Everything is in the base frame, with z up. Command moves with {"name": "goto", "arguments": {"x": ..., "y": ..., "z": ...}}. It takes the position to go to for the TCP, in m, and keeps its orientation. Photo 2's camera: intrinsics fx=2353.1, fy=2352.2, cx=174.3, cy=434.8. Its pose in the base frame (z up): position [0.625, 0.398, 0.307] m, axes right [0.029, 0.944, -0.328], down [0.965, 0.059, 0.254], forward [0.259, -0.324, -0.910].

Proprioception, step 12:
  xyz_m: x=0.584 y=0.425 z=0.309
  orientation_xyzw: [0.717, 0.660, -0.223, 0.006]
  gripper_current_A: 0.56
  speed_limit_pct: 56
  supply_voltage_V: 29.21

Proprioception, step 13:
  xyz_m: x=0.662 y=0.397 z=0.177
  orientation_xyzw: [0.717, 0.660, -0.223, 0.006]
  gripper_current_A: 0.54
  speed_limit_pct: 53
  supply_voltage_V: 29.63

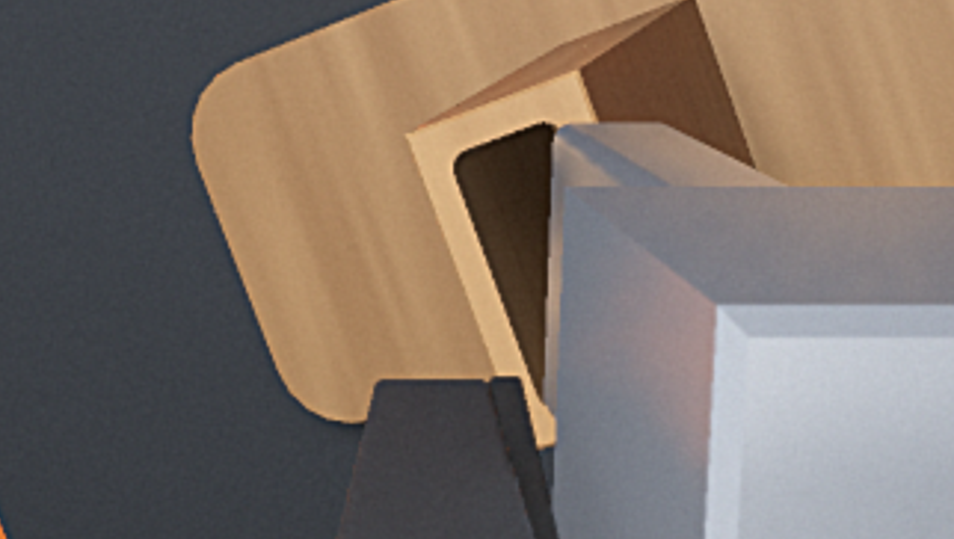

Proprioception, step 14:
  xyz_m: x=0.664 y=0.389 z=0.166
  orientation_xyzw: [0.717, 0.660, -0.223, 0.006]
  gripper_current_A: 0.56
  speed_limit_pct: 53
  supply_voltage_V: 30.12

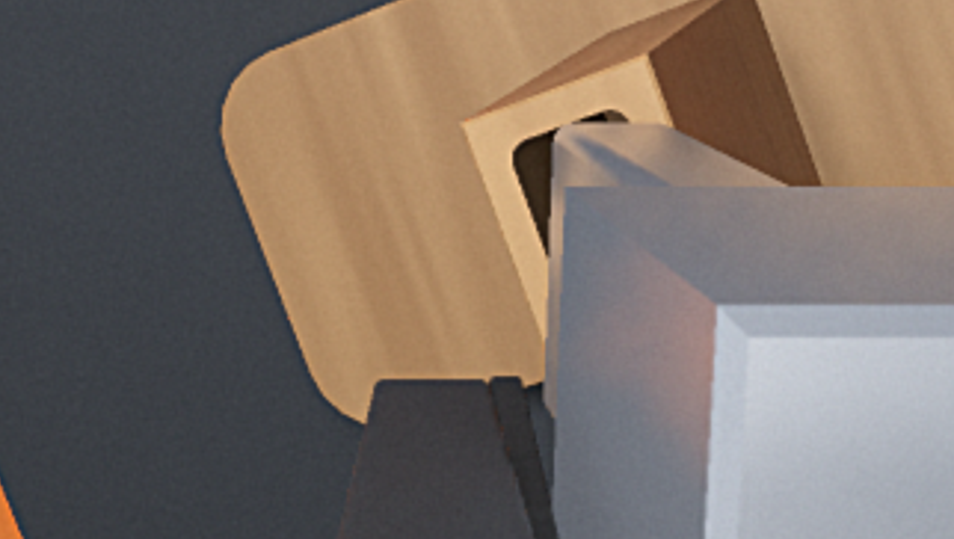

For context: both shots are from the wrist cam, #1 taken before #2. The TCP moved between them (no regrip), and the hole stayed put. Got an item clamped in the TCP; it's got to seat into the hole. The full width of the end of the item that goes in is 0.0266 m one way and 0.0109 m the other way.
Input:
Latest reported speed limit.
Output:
53%

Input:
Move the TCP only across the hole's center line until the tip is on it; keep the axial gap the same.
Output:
{"name": "goto", "arguments": {"x": 0.664, "y": 0.389, "z": 0.166}}
